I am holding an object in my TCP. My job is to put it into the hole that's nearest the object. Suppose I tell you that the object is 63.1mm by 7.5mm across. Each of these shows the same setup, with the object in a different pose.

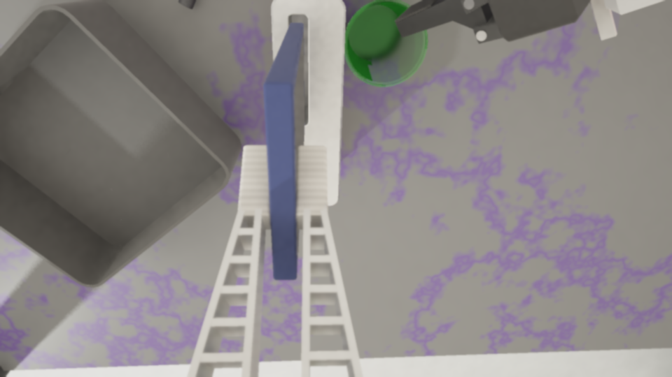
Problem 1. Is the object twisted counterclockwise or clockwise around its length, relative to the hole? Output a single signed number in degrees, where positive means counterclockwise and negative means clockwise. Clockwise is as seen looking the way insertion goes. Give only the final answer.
0

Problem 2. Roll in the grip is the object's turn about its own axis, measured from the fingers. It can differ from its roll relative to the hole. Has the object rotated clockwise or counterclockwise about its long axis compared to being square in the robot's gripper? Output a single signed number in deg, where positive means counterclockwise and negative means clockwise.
0

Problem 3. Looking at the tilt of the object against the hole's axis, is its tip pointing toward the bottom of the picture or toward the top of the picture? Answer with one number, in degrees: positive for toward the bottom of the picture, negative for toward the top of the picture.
0

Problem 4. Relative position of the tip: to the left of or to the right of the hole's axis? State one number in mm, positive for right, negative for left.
0.0

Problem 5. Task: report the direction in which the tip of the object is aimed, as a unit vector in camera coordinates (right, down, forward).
[-0.04, -0.45, 0.89]

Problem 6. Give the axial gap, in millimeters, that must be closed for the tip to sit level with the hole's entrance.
Hard to tell when looking along the axis: roughly 14 to 42 mm. A side view would help.

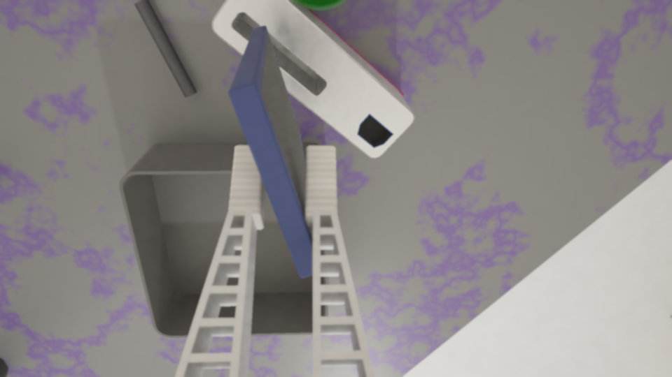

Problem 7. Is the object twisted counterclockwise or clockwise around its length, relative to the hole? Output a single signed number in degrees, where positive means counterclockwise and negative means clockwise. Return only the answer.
-35

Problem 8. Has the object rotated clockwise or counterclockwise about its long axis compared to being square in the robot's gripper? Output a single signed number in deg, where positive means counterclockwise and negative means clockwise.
16

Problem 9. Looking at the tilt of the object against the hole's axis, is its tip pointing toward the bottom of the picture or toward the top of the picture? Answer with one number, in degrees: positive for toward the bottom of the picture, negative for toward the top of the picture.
0

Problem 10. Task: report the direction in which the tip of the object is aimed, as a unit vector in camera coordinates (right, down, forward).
[-0.12, -0.44, 0.89]

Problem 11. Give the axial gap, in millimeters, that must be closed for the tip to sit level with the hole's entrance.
Hard to tell when looking along the axis: roughly 20 to 49 mm. A side view would help.

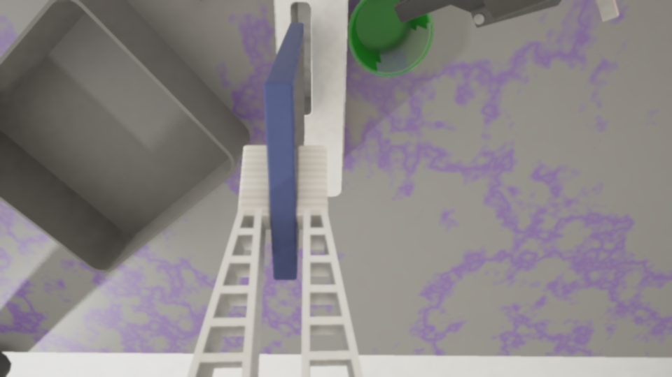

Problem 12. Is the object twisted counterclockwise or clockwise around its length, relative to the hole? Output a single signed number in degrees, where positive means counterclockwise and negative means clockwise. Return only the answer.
0

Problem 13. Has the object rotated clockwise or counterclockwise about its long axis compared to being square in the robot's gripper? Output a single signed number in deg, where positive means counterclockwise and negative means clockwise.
0

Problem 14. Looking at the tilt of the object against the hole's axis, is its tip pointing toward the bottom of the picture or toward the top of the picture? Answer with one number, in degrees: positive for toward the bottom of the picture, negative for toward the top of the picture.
0

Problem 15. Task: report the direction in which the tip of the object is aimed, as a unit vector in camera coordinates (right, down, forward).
[-0.04, -0.45, 0.89]

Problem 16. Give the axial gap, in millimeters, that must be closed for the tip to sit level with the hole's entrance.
Hard to tell when looking along the axis: roughly 17 to 45 mm. A side view would help.

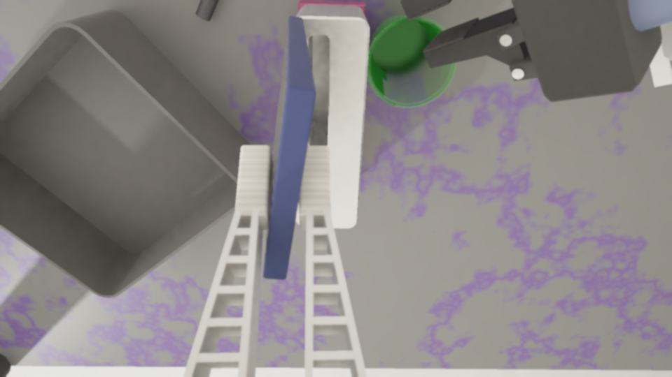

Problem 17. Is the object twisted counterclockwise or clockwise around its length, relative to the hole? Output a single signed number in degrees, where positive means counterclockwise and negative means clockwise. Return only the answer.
-9

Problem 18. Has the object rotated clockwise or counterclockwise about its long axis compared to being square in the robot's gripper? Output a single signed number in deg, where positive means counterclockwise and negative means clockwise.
-9

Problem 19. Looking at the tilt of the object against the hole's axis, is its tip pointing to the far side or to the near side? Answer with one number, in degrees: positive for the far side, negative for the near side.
2

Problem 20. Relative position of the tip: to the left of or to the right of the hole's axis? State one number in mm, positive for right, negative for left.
-19.3

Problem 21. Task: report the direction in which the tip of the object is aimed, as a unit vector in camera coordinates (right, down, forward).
[-0.09, -0.48, 0.87]

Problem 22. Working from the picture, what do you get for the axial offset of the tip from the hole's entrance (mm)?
3.5

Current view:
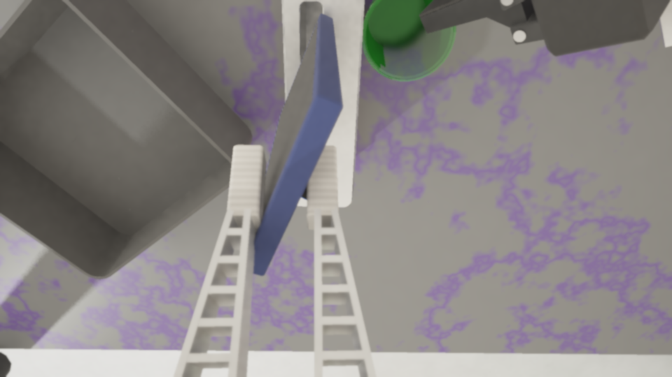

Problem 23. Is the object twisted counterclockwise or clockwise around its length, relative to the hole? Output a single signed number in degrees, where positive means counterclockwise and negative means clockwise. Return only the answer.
-22

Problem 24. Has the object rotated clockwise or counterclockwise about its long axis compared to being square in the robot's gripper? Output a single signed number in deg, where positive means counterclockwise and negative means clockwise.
-22

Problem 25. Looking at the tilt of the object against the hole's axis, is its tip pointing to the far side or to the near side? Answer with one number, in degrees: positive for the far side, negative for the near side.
1

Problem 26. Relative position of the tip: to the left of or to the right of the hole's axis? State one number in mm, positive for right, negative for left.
-3.1

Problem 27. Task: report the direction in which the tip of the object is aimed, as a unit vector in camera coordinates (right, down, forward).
[-0.02, -0.50, 0.86]

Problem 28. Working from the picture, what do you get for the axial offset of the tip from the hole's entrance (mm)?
0.8

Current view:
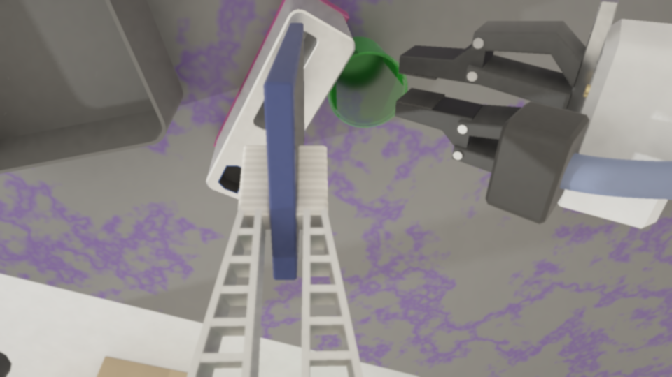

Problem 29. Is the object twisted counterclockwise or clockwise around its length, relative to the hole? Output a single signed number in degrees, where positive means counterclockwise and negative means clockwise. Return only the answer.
29

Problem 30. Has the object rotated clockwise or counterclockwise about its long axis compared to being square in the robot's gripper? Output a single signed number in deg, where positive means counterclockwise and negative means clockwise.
0

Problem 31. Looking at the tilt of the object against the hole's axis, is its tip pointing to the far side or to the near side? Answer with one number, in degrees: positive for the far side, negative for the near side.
9

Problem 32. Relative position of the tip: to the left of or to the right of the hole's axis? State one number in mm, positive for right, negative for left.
8.1

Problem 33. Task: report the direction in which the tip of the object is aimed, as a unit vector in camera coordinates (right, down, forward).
[-0.04, -0.45, 0.89]

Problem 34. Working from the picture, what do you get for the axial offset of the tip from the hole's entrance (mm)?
17.2

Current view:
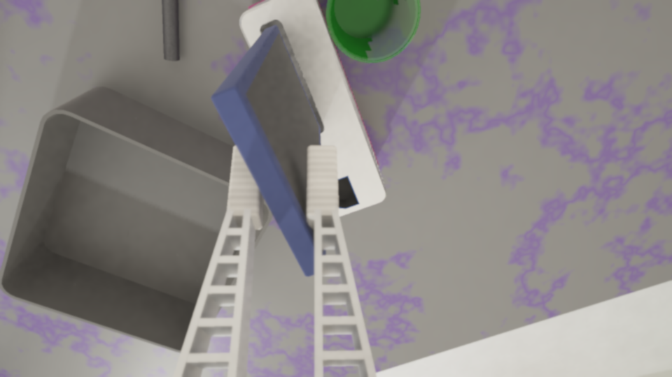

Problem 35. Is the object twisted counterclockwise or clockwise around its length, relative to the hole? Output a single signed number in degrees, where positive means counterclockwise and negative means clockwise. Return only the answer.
0

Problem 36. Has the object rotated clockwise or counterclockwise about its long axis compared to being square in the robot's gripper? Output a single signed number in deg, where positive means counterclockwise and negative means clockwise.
22

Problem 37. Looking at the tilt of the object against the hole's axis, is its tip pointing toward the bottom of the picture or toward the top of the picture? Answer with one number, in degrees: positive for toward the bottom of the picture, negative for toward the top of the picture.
0

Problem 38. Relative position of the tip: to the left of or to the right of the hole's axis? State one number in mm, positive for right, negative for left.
0.0

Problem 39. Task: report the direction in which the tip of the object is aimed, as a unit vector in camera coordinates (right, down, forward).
[-0.04, -0.45, 0.89]

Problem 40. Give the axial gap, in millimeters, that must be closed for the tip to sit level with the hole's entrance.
Hard to tell when looking along the axis: roughly 0 to 19 mm. A side view would help.

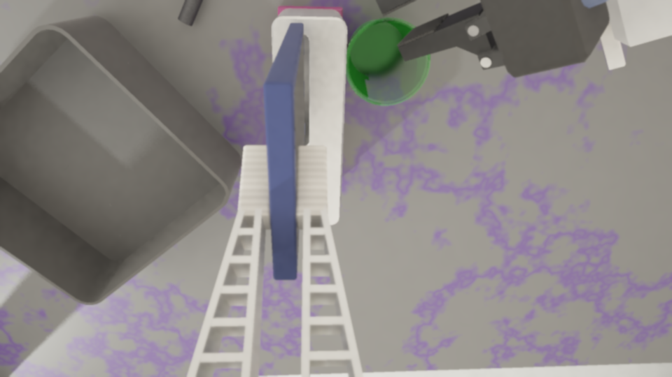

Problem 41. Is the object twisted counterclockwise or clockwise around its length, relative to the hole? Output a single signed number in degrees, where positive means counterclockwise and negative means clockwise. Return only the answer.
0

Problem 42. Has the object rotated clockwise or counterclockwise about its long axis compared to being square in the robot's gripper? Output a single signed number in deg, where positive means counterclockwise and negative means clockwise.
0

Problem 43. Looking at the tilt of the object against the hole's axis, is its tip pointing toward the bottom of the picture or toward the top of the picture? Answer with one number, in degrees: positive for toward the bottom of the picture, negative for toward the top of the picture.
0

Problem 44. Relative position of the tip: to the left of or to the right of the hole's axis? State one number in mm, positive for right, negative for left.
-0.3

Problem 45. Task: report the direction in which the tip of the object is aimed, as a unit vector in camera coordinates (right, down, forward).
[-0.04, -0.45, 0.89]

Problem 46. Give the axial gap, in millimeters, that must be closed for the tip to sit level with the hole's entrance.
Hard to tell when looking along the axis: roughly 4 to 32 mm. A side view would help.
